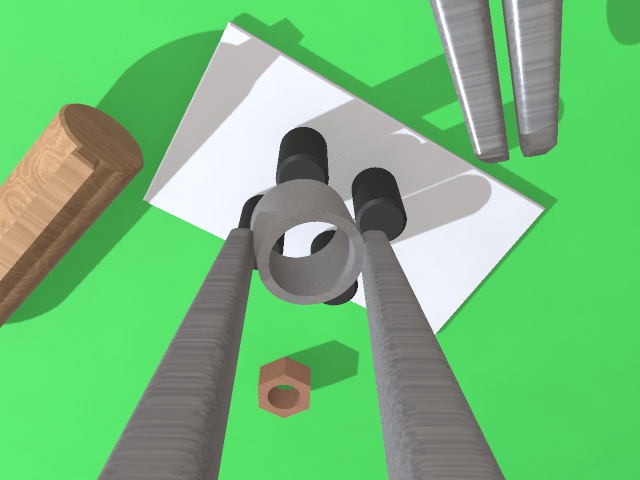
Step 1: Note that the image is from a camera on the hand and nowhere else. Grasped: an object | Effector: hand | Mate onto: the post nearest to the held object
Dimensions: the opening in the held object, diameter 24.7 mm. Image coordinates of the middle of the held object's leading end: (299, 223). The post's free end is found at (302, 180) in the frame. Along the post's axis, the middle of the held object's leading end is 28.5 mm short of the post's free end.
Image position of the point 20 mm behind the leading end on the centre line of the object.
(311, 257)
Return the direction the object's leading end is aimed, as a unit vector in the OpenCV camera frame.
[-0.18, -0.50, 0.85]
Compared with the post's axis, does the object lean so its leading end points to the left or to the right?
left
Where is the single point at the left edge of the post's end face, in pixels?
(279, 179)
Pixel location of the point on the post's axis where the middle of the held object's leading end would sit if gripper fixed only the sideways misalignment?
(300, 217)
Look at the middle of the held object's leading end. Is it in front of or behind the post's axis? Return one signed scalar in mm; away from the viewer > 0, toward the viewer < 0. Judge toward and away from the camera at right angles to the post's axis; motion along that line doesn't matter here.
2
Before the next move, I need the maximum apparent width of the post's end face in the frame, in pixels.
46 px
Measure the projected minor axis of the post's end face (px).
42 px
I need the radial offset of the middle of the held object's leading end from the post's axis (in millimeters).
2 mm
